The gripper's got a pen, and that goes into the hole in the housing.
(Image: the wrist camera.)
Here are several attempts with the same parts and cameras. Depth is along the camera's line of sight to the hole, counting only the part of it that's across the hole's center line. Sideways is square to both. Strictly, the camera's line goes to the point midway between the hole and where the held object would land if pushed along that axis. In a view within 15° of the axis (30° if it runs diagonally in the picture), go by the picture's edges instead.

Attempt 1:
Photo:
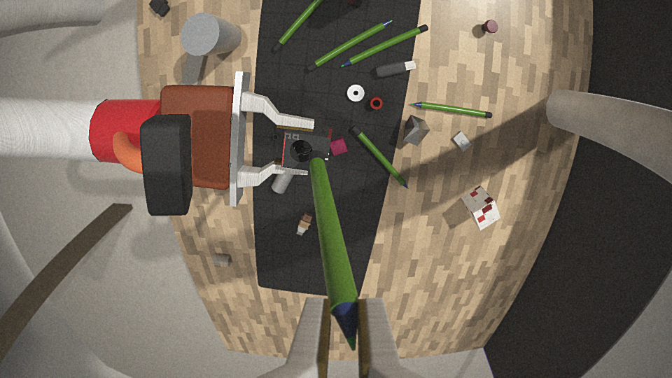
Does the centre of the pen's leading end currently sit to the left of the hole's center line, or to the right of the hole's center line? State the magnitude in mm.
Right, 10.6 mm

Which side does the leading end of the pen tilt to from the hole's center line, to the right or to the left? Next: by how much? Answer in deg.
Left, 10.9 degrees

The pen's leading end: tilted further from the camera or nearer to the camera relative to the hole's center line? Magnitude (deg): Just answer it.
Nearer, 3.9 degrees

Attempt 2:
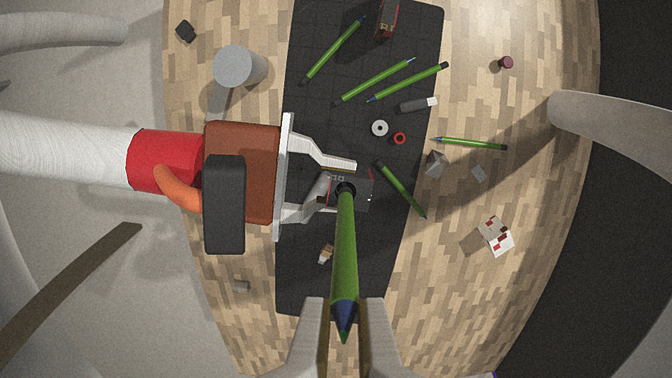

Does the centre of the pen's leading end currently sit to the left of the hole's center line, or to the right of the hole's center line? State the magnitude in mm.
0.0 mm

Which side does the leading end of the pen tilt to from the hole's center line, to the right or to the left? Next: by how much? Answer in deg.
0.0 degrees

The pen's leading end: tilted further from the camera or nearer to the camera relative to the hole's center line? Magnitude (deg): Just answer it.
0.0 degrees

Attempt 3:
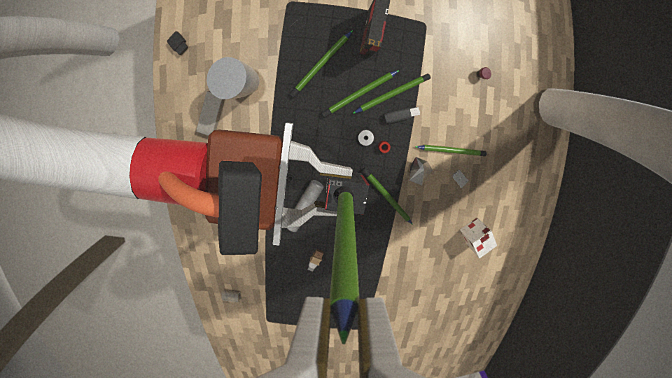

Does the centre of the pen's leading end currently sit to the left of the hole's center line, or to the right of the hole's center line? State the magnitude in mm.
Right, 2.4 mm

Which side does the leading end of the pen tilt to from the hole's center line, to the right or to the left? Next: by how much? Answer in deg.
Right, 5.1 degrees

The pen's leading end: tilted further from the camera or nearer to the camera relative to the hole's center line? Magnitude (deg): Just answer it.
Nearer, 1.1 degrees

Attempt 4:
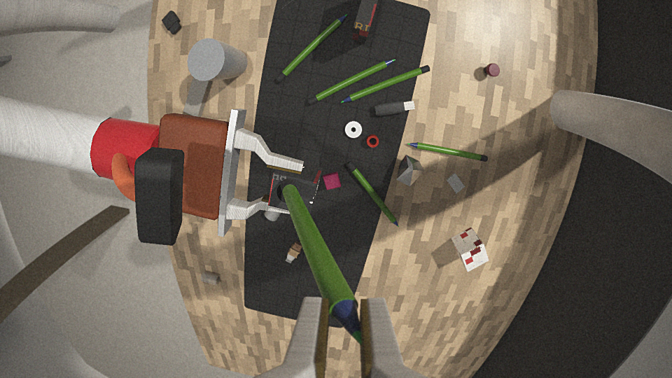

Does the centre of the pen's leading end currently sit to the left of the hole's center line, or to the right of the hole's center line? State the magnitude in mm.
Right, 0.4 mm

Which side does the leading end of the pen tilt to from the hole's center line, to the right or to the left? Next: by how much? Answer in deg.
Left, 19.7 degrees

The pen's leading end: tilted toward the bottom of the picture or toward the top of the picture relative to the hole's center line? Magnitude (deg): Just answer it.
Up, 3.6 degrees

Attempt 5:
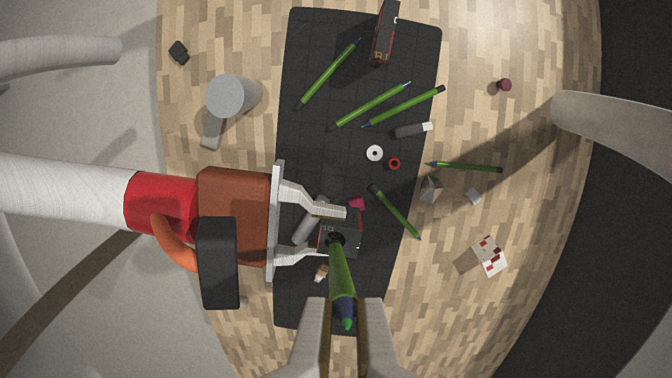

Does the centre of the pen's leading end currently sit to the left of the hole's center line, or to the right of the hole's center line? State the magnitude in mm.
Right, 0.4 mm

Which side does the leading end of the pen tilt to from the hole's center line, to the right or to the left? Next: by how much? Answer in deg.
Left, 2.1 degrees

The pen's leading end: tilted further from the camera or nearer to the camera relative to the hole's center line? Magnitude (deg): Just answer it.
Further, 19.6 degrees
